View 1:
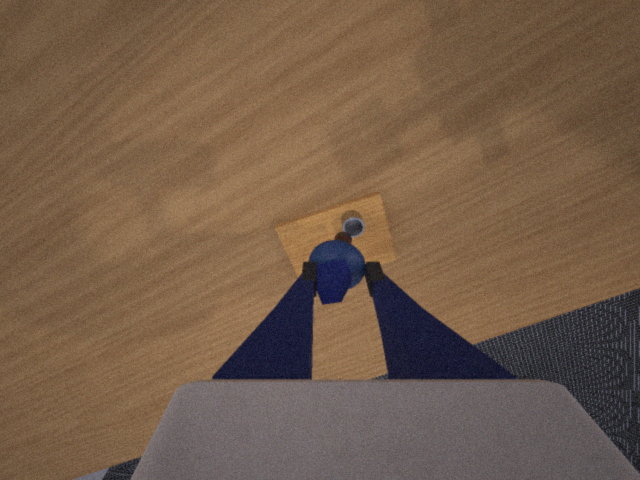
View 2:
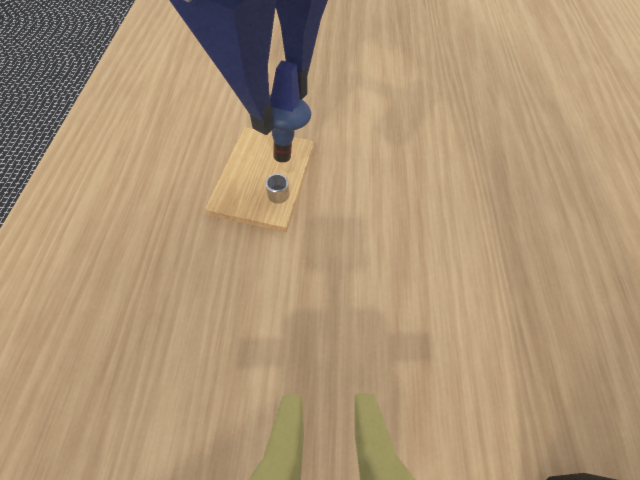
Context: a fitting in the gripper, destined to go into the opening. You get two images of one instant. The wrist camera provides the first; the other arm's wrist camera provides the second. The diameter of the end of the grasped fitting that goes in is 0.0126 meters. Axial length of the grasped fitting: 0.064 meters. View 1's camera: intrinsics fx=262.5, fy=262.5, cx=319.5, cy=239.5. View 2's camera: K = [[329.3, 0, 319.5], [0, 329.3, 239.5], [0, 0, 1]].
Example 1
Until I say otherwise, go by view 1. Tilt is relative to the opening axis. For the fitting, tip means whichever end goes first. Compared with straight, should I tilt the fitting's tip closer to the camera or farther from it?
Closer to the camera.

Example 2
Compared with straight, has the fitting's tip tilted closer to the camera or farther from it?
Farther from the camera.

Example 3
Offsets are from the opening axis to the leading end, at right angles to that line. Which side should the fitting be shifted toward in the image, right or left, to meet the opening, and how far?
Right, 9.2 mm

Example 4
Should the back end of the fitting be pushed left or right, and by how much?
Right, 10°
